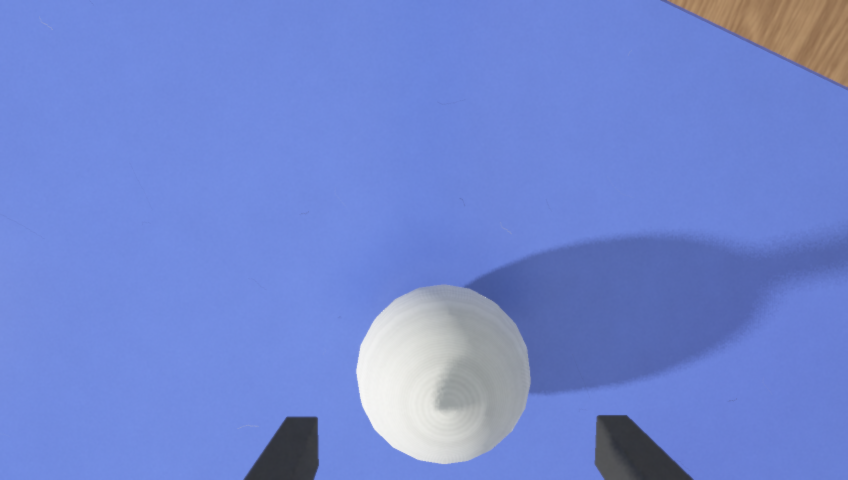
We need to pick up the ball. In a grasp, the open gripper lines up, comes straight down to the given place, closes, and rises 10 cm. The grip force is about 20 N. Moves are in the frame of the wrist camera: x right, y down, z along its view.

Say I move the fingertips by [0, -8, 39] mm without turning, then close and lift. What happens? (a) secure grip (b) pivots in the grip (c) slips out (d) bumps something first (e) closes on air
a

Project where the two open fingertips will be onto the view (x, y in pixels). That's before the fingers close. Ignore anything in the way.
[344, 369] and [556, 369]

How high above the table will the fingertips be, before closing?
33 mm
